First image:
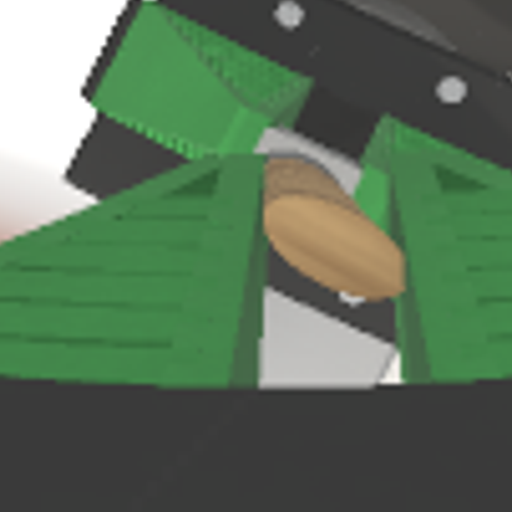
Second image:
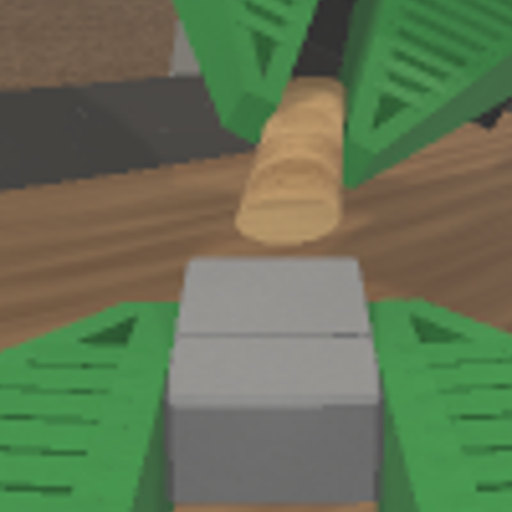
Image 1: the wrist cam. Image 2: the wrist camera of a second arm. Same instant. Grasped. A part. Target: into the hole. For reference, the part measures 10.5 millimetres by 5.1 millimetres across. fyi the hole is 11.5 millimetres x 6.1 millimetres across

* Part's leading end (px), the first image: (306, 188)
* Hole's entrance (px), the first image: (301, 178)
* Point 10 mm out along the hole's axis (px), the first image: (297, 182)
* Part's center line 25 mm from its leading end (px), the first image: (315, 206)
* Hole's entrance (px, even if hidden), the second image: (273, 306)
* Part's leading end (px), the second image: (288, 220)
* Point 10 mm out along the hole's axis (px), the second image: (273, 261)
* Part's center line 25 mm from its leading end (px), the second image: (299, 153)
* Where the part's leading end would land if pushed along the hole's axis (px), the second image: (291, 314)
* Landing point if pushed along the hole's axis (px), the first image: (313, 178)
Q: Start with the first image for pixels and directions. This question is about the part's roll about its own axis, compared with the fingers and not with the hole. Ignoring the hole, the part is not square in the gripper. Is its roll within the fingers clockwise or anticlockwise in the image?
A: Clockwise
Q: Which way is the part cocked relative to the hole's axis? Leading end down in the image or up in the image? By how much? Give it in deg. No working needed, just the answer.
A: 1 degree up
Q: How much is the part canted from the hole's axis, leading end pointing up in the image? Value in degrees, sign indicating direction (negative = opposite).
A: 1
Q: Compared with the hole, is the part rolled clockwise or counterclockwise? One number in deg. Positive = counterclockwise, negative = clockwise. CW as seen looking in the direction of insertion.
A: -4
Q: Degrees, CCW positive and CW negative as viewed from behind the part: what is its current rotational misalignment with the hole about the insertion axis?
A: -4°
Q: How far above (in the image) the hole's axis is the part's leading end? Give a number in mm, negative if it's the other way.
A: 0
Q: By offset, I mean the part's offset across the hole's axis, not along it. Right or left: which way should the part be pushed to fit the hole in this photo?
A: It should be pushed to the left.
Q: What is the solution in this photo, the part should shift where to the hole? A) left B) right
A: A
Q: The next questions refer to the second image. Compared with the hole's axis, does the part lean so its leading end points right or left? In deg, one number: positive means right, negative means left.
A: -4
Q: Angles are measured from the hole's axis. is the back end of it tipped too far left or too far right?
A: right
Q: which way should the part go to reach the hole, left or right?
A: left
